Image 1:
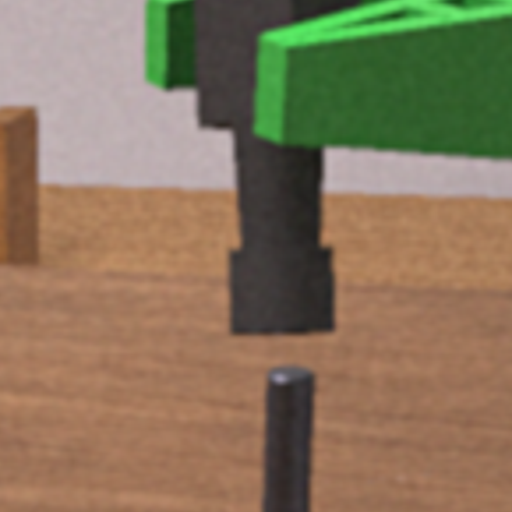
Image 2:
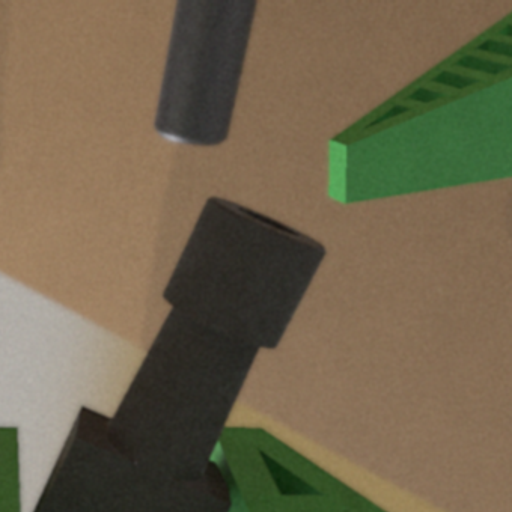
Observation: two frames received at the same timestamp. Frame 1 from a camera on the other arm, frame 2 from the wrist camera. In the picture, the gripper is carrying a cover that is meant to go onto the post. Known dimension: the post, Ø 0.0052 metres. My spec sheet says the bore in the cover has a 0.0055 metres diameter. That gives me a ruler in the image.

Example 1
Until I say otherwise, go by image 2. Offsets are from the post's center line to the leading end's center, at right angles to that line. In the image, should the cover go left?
Yes
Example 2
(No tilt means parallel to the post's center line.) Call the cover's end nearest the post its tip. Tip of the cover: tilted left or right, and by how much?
Right by 13°
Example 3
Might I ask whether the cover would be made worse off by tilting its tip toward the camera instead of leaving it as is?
No
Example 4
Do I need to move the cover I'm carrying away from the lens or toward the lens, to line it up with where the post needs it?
I need to move it toward the lens.
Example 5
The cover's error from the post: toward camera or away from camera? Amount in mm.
Away from camera, 9.0 mm.
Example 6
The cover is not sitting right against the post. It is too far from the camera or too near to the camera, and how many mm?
Too far from the camera, by 9.0 mm.
